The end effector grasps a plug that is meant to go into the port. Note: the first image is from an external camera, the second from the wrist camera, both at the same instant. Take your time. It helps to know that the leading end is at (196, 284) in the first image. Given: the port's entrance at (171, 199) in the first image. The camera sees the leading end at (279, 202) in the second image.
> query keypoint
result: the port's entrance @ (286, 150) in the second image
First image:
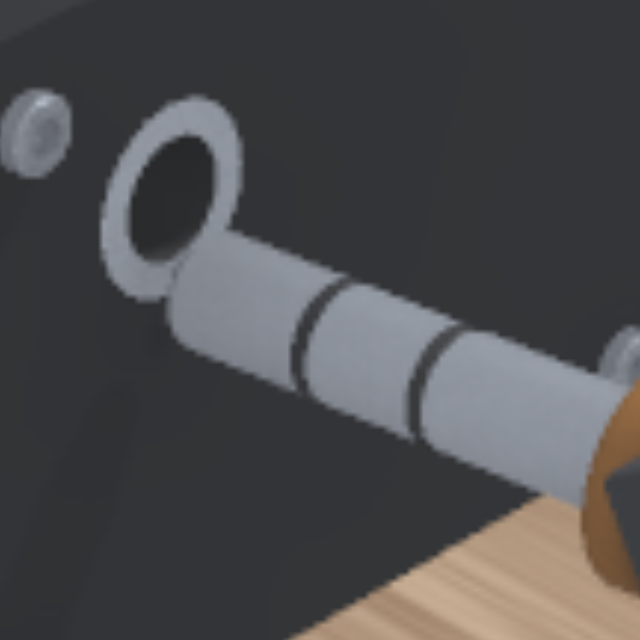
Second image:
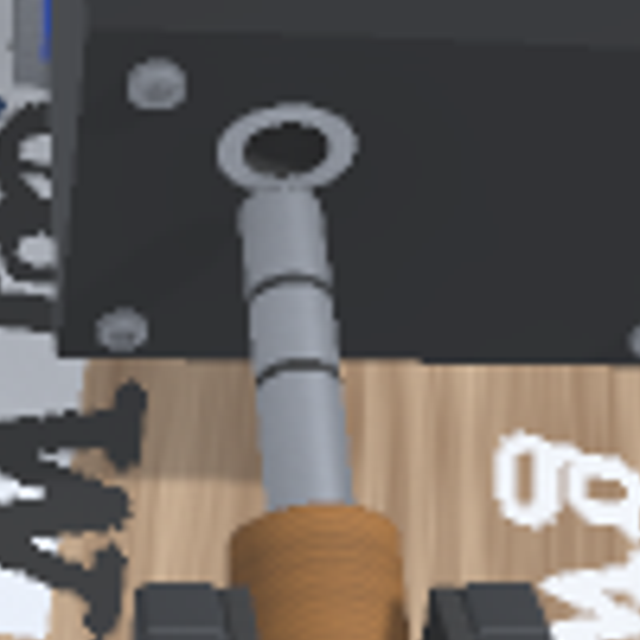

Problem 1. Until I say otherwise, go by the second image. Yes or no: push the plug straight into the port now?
No. Shift the plug 1 mm right and 4 mm closer to the camera. Then guide it straight in.
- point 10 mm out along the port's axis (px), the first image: (321, 258)
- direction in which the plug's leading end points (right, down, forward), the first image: [-0.73, -0.30, 0.62]
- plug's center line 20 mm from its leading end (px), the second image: (302, 422)
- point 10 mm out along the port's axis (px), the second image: (298, 256)
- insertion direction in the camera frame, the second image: [0.01, -0.87, 0.50]
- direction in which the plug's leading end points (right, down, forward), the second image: [0.01, -0.87, 0.50]
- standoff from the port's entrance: 2 mm
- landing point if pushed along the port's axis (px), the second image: (277, 184)
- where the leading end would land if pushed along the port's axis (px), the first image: (170, 273)
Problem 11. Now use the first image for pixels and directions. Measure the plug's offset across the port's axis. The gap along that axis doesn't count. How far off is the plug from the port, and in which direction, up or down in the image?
4 mm down
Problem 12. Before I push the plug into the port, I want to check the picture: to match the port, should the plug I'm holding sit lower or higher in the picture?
higher
